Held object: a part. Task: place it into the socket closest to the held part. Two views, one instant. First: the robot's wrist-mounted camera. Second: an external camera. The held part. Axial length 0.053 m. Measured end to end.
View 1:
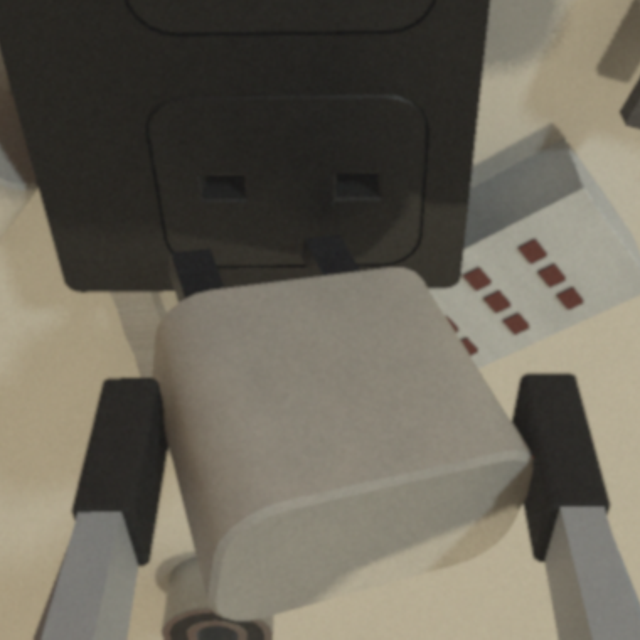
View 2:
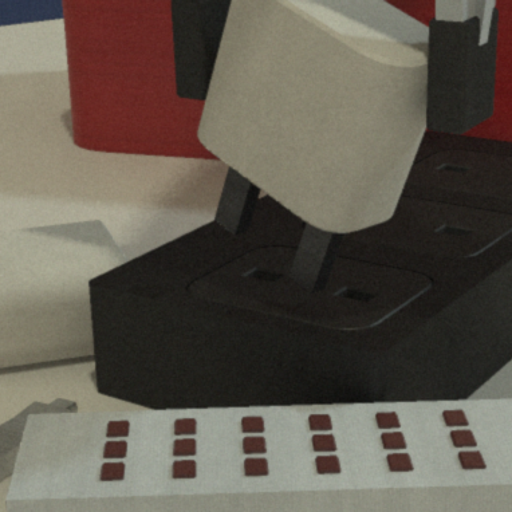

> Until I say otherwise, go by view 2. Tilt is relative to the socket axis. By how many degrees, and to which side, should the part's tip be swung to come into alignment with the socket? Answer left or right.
16.1 degrees, right

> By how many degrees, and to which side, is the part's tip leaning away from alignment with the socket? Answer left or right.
16.1 degrees, left

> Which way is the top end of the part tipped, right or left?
It's tipped right.

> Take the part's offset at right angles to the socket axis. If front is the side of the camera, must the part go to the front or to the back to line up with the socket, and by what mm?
To the back, 3.0 mm.

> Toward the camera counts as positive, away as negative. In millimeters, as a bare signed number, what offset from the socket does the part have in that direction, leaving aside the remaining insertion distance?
3.0

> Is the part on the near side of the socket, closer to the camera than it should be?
Yes

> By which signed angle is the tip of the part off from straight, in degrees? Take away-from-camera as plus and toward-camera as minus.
+11.8°

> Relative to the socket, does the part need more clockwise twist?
No.

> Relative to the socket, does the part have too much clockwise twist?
Yes.

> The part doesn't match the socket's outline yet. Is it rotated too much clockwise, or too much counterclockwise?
It's rotated too much clockwise.

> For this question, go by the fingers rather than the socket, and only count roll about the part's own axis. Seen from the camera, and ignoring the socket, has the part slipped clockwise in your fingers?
Yes

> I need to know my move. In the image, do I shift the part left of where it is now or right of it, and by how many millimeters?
Right of it, 8.5 mm

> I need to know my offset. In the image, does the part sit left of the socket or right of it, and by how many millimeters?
Left of it, 8.5 mm

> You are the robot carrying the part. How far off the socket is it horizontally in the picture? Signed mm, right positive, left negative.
-8.5 mm
